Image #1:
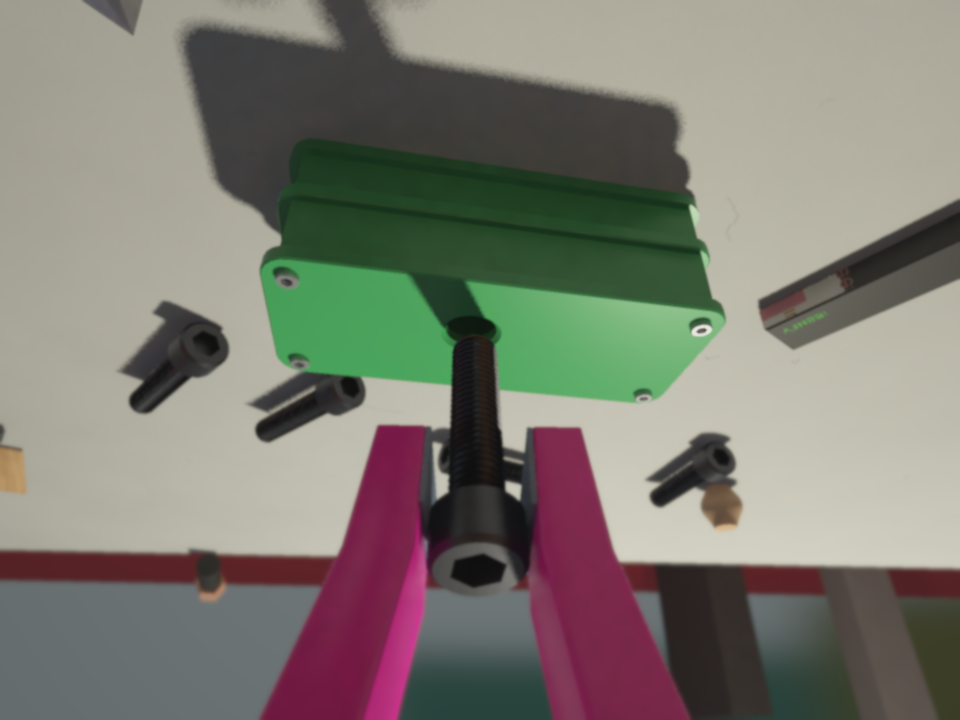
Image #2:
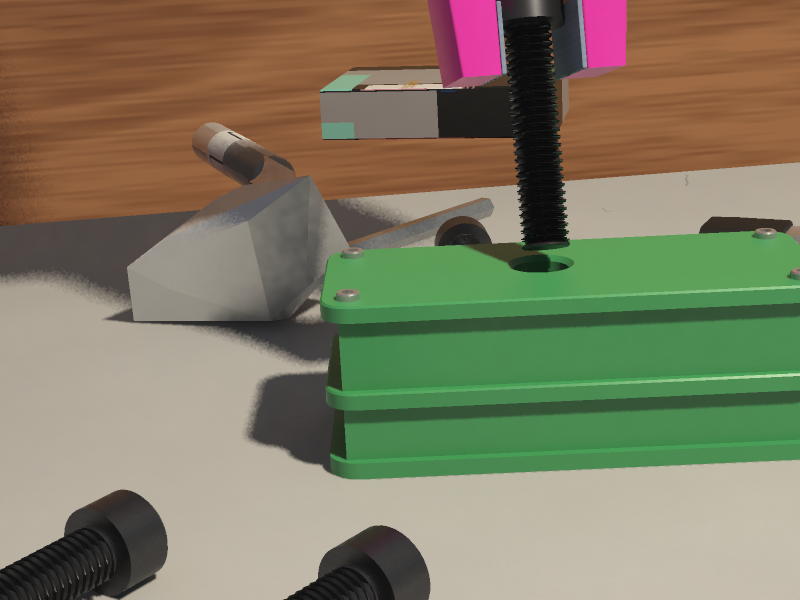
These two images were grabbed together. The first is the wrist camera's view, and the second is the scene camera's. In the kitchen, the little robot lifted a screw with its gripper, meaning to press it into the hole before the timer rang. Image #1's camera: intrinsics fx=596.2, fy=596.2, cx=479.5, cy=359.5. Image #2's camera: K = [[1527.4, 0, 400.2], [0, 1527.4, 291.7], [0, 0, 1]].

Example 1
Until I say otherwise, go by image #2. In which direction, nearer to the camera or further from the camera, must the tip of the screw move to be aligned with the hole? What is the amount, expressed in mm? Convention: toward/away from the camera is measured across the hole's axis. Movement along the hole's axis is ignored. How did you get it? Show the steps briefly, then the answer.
Image #2: tip at (546, 247), hole at (540, 263)
Image #1: tip at (474, 351), hole at (471, 333)
Let g be the gap along the axis, d the offset away from image #2's camera, and s the offset to the right in image #2
s ≈ 1.2 mm
In image #2 it looks 3.1 mm out along the axis: 0.96 g + 0.27 d = 3.1
In image #1 it looks 3.8 mm out along the axis: 0.82 g - 0.56 d + 0.13 s = 3.8
Solving: g = 3.6 mm, d = -1.3 mm
Final answer: further, 1.3 mm
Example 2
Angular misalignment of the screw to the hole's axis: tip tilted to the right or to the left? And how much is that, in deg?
right, 4°
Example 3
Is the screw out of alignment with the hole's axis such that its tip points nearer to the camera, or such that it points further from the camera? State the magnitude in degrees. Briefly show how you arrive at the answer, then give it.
If it were straight, the screw would be seen about 75° from end-on
It's seen about 95° from end-on
Its rear end leans 95 - 75 = 20° further from the camera, so its tip points nearer to the camera
Final answer: nearer, 20°
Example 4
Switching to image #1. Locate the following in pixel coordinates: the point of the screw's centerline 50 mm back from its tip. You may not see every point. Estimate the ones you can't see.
(477, 544)
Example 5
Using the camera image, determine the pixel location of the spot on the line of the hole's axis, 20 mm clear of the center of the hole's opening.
(469, 414)
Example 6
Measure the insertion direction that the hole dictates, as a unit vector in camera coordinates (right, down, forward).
[0.01, -0.84, 0.54]
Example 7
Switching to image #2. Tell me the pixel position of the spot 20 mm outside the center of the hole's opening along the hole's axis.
(538, 165)
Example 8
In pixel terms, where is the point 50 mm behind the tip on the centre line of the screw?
(524, 2)
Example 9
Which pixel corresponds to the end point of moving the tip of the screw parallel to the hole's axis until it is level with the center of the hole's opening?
(546, 265)
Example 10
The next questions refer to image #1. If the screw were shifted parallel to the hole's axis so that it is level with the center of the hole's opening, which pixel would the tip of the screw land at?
(474, 338)
